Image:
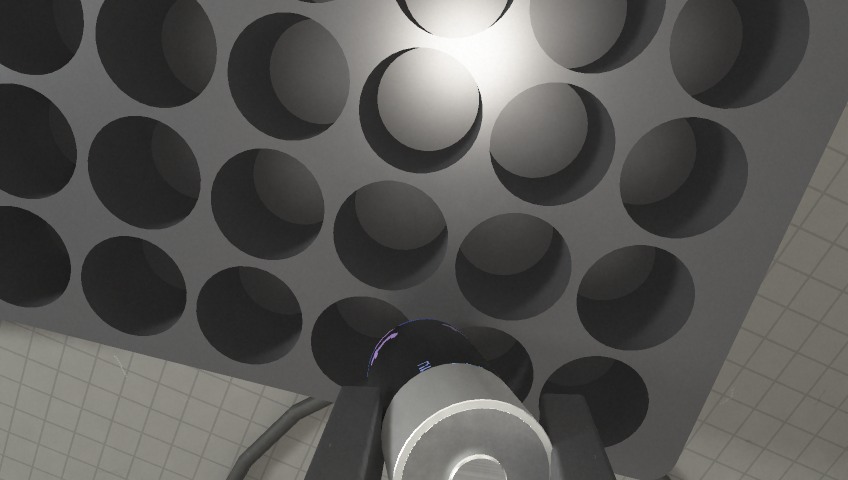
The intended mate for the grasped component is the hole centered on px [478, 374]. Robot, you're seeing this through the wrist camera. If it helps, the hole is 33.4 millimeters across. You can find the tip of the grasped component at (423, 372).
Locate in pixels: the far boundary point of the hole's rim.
(476, 420)
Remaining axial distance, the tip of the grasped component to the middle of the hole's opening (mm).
8 mm
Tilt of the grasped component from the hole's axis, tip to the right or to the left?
left
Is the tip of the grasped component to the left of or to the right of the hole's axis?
left
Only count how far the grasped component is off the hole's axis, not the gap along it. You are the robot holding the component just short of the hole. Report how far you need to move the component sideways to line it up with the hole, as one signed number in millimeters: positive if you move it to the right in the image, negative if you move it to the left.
+17 mm
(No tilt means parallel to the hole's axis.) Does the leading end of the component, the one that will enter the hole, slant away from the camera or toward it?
away
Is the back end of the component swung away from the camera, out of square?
No
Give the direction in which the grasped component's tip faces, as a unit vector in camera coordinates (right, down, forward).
[-0.16, -0.11, 0.98]
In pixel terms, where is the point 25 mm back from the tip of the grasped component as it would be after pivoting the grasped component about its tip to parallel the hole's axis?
(416, 424)
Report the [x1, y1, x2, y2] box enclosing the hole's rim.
[425, 326, 533, 420]
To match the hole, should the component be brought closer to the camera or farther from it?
Farther
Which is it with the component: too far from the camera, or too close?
Too close to the camera, 5 mm.
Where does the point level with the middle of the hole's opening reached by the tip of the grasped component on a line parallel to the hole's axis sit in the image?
(424, 359)
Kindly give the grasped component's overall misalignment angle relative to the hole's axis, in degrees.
18
